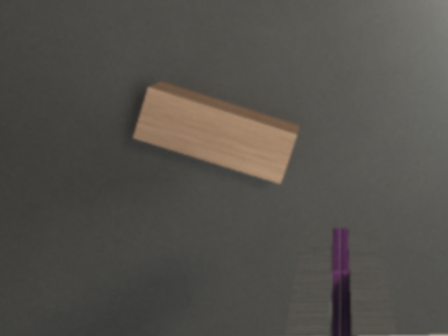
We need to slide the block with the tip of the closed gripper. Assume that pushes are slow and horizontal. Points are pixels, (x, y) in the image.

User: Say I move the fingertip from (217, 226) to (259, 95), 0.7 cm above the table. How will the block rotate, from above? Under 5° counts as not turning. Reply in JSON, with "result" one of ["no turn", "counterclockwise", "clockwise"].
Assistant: {"result": "counterclockwise"}
